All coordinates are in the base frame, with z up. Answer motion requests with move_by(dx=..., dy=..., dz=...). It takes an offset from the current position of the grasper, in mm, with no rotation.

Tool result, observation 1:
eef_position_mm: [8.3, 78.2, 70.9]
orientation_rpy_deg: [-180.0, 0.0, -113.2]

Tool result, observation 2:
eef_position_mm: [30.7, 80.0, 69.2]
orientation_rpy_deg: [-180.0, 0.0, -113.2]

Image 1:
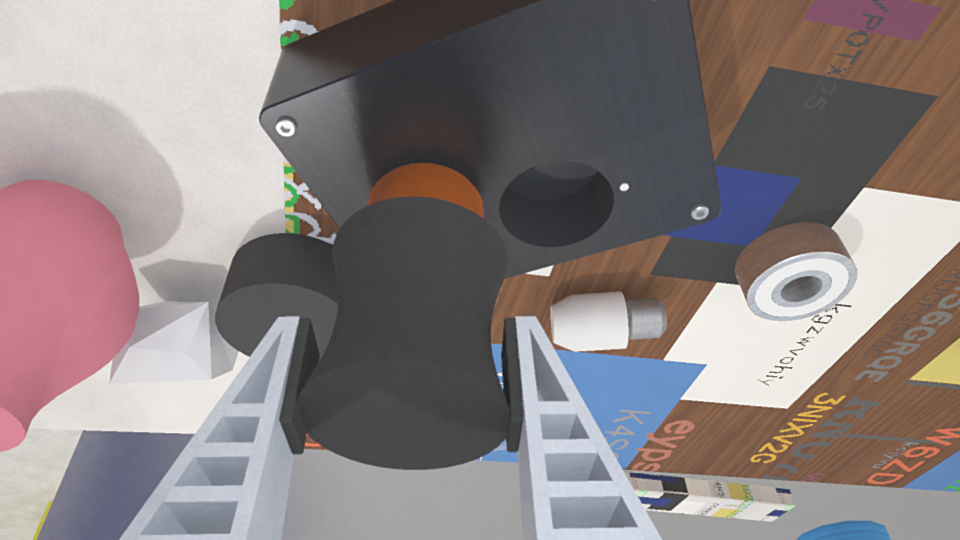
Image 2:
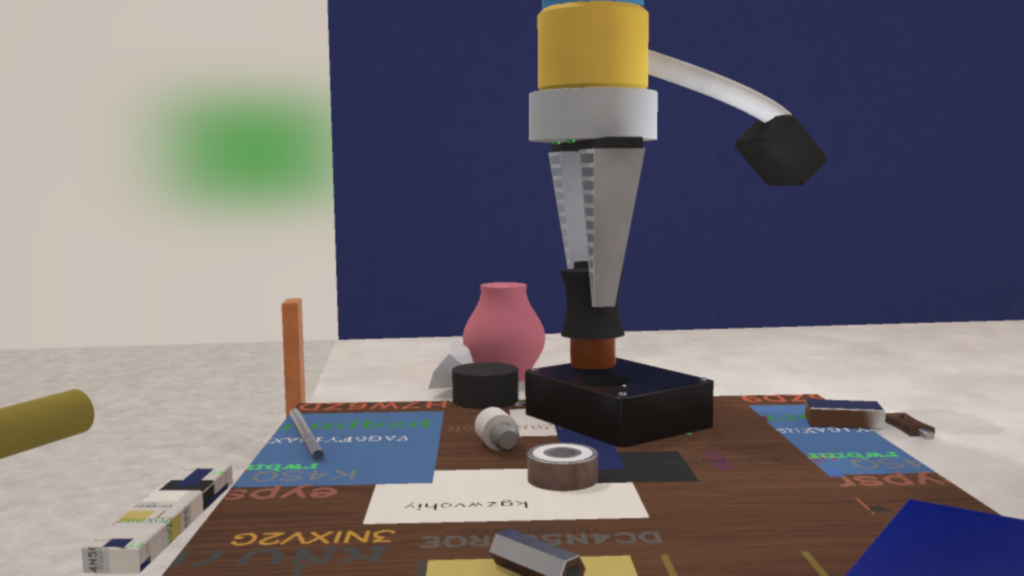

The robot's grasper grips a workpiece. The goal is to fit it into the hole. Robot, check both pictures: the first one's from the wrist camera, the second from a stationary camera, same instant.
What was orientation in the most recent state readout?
[-180.0, 0.0, -113.2]
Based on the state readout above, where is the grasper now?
[30.7, 80.0, 69.2]
